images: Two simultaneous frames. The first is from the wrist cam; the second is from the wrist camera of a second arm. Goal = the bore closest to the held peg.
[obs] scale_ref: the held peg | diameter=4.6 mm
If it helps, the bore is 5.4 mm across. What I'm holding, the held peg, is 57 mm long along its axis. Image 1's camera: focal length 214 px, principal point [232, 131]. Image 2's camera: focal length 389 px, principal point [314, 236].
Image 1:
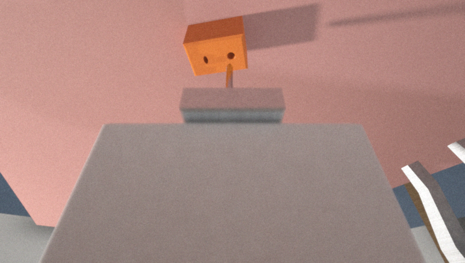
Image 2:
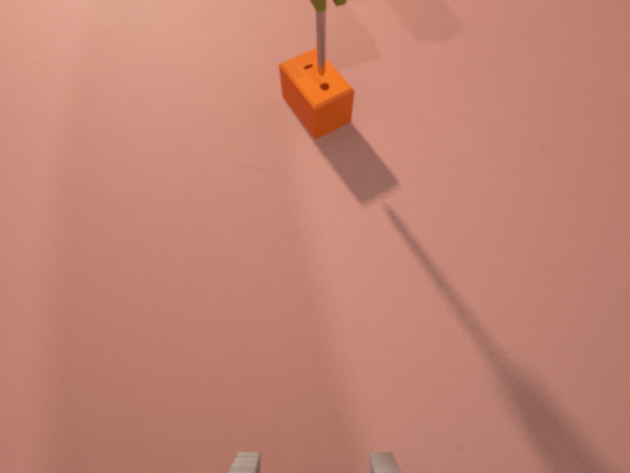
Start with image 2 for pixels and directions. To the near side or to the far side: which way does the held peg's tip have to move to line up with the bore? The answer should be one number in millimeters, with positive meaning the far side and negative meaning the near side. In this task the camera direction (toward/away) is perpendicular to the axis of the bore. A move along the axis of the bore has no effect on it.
-0.2

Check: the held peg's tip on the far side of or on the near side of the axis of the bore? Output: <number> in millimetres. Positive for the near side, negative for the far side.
-0.2
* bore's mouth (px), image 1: [231, 56]
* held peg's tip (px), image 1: [229, 65]
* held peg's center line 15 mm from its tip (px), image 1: [229, 79]
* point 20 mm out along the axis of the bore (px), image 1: [230, 73]
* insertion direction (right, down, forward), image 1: [0.01, -0.78, 0.62]
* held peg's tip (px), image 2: [321, 74]
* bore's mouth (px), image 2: [324, 86]
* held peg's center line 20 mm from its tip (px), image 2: [321, 43]
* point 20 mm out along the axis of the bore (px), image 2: [325, 57]
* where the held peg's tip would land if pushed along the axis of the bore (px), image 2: [321, 86]
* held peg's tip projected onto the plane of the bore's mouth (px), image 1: [229, 58]
